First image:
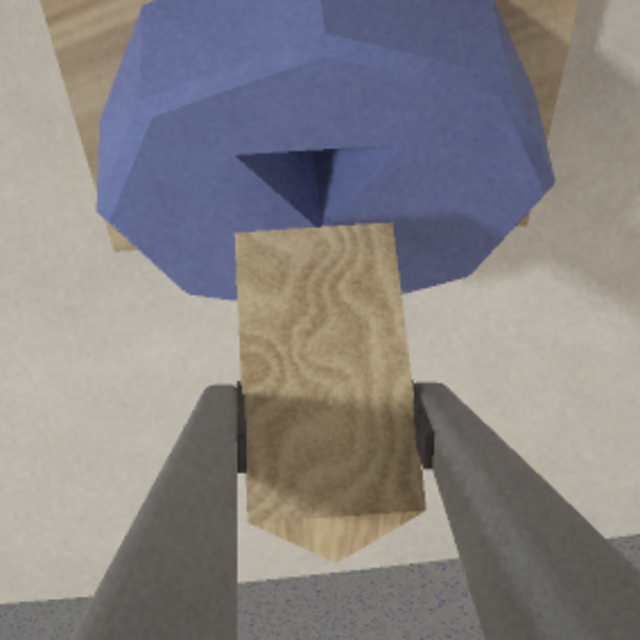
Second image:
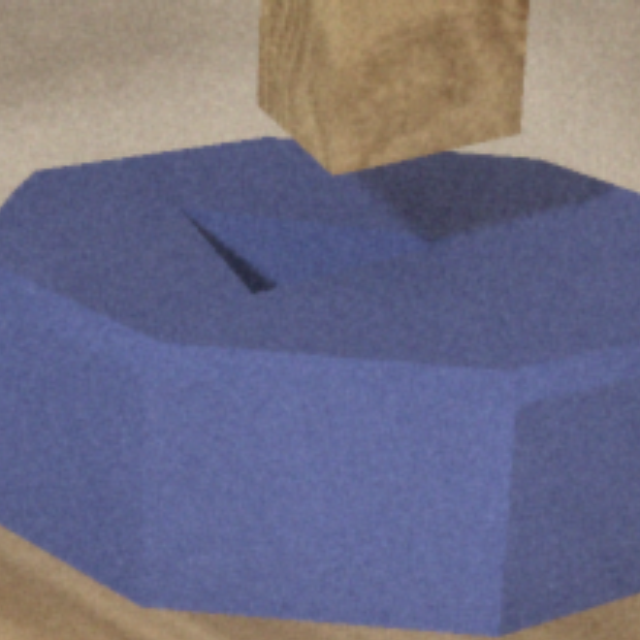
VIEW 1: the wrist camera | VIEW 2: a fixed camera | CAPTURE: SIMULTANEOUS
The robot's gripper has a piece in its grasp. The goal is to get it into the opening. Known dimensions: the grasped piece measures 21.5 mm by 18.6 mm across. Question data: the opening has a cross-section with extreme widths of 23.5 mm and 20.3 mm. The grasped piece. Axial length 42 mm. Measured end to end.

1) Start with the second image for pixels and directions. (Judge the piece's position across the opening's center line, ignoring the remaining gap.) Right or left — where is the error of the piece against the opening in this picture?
Right

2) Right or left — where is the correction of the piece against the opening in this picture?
Left
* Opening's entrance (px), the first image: (320, 178)
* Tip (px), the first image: (314, 252)
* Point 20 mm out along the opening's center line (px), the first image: (331, 300)
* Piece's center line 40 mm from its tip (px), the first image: (336, 520)
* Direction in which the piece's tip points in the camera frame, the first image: [-0.04, -0.89, 0.45]
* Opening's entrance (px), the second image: (297, 245)
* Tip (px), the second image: (370, 137)
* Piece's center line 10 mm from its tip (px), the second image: (376, 7)
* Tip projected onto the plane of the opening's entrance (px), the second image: (365, 249)
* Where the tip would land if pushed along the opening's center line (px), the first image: (309, 200)

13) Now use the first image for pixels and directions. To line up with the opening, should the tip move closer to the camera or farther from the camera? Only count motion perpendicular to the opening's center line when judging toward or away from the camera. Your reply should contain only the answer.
Closer

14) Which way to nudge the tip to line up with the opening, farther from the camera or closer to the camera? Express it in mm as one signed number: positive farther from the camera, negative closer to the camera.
-5
